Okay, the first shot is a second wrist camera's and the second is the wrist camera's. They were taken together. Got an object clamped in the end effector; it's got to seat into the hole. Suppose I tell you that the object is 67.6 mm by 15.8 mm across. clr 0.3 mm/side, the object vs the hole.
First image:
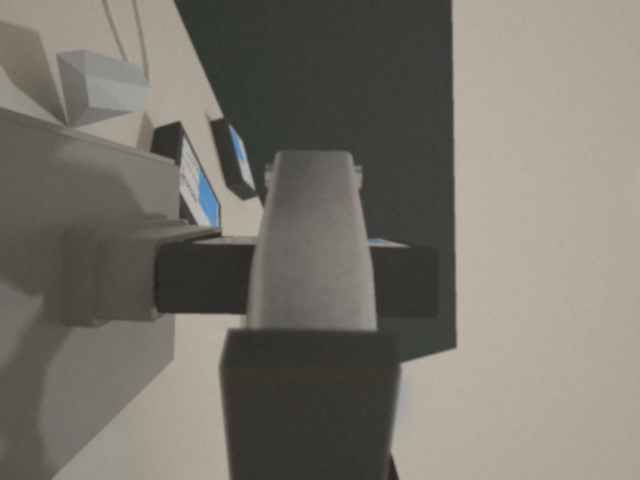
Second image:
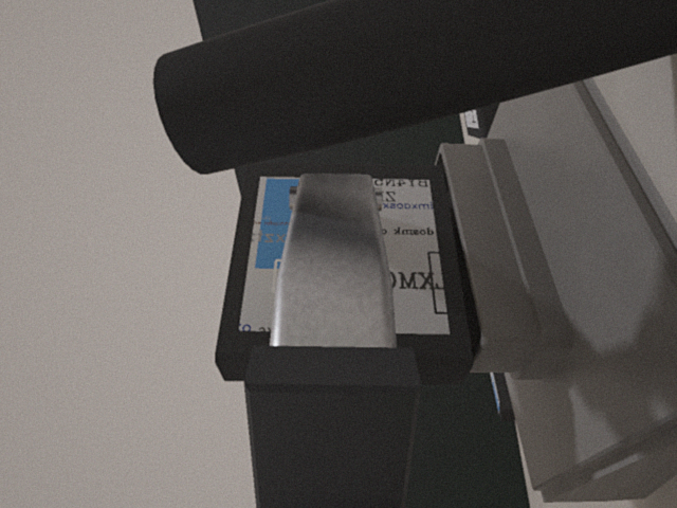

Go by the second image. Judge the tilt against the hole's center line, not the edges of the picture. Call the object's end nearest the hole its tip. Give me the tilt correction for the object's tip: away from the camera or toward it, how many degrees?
Away from the camera, 3°
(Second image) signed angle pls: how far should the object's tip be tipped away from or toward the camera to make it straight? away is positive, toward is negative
+3°
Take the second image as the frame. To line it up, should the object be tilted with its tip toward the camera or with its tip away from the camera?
Tilt it 3° with its tip away from the camera.
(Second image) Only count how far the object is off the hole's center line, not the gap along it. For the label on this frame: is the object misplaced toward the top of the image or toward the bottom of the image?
Bottom
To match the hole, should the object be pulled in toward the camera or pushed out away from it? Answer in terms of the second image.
Pushed out
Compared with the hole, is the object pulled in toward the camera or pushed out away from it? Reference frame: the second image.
Pulled in
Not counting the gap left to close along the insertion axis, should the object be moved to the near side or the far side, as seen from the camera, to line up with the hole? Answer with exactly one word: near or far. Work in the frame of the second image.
far
